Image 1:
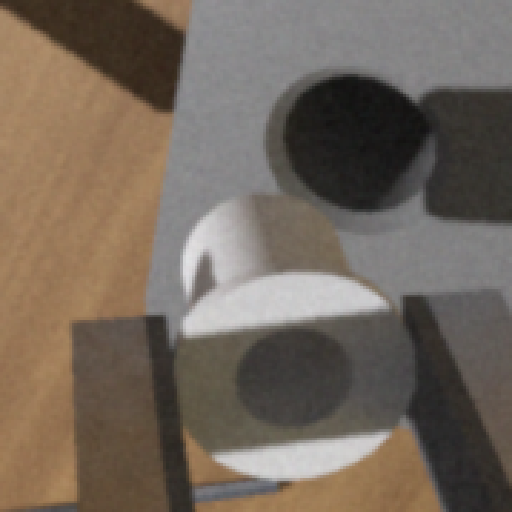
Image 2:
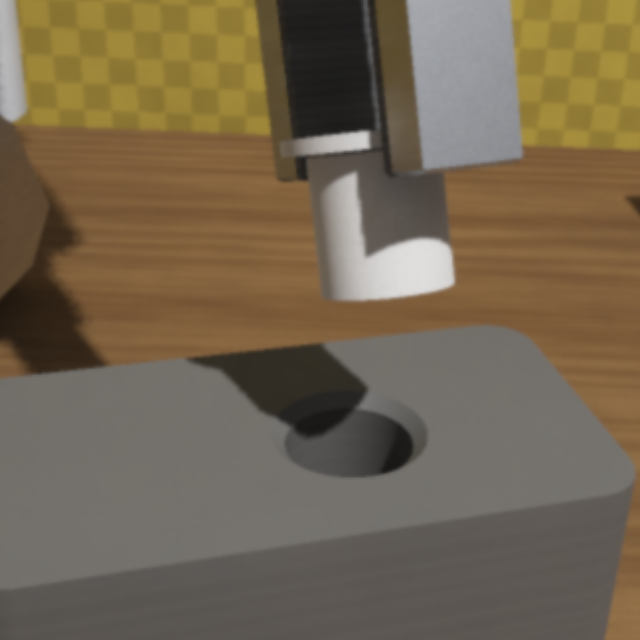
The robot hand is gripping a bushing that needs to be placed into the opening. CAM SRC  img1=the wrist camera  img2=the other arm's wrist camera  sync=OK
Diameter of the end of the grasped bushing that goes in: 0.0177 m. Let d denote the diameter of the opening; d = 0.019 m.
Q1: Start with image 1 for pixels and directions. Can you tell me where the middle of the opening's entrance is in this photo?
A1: (355, 151)

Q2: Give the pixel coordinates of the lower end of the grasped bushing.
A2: (262, 263)

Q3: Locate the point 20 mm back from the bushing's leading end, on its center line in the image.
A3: (293, 375)

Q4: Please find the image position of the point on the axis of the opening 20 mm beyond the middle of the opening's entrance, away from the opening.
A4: (325, 230)

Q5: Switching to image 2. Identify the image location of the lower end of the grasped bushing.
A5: (387, 289)

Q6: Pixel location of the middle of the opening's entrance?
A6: (349, 431)

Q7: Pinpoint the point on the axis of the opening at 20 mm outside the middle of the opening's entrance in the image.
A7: (354, 310)

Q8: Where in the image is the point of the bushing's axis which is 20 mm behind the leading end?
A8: (371, 135)

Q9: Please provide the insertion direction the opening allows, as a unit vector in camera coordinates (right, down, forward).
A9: [-0.04, 0.85, 0.52]

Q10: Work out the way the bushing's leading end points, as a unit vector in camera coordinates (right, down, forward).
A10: [0.11, 0.97, 0.20]

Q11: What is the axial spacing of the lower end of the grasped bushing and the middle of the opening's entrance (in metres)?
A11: 0.026 m

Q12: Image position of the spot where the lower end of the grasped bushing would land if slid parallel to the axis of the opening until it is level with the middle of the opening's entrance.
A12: (379, 449)

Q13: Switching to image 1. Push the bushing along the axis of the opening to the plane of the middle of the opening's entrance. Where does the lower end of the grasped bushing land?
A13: (308, 159)

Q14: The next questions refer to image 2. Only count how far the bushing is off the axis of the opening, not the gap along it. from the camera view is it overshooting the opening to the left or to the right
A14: to the right

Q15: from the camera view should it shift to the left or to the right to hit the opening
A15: to the left

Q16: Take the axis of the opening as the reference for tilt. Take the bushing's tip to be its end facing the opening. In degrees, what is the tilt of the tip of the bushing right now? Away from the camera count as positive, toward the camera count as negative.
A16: -20°

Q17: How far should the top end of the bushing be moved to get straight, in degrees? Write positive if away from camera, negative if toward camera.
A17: -20°

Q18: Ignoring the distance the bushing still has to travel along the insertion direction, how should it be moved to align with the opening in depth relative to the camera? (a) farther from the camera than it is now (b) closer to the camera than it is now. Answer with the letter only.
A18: a

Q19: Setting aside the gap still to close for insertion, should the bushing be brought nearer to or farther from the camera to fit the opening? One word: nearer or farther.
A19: farther

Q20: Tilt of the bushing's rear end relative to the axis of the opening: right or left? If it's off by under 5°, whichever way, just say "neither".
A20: Left
